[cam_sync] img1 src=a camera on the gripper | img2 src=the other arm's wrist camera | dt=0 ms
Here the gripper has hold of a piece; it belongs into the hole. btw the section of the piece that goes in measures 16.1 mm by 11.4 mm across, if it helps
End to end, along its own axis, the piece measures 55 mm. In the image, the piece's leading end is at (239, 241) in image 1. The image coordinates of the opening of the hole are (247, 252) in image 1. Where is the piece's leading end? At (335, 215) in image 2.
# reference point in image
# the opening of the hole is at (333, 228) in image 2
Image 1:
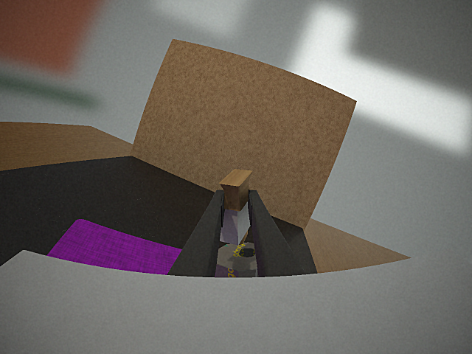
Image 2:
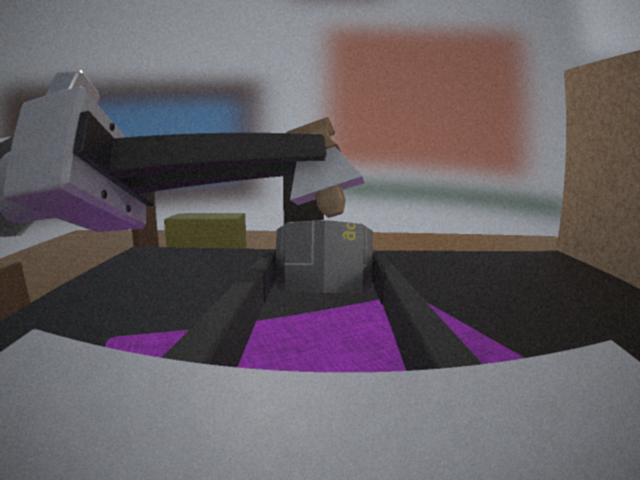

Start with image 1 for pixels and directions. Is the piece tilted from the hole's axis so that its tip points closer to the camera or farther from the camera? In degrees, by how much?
16.5° farther
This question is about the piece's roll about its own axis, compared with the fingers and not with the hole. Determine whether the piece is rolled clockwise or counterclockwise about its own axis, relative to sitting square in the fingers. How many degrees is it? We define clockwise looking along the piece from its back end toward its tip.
22.4° clockwise
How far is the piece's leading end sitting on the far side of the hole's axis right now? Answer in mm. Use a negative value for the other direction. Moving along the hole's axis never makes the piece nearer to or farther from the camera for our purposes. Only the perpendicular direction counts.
2
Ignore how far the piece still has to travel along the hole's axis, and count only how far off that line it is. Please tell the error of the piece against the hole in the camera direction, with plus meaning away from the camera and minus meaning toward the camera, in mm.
+2 mm
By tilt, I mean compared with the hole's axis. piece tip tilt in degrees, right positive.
2.2
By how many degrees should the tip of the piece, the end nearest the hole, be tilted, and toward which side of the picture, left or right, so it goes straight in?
2.2° to the left
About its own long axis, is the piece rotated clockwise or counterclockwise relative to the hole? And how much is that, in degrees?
12.4° clockwise
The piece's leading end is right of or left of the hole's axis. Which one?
Left
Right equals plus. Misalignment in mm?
-6 mm
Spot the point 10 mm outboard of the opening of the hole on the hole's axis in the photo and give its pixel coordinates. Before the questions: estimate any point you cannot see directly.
(247, 241)
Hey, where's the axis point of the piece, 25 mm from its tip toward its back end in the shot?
(238, 214)
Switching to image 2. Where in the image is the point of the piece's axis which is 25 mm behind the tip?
(323, 174)
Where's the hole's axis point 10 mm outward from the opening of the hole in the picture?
(333, 210)
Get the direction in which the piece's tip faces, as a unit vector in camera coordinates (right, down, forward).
[0.27, 0.95, -0.13]
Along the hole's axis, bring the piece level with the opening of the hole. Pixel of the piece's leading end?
(335, 230)
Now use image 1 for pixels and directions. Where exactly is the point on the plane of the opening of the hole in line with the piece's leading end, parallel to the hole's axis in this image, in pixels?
(239, 251)
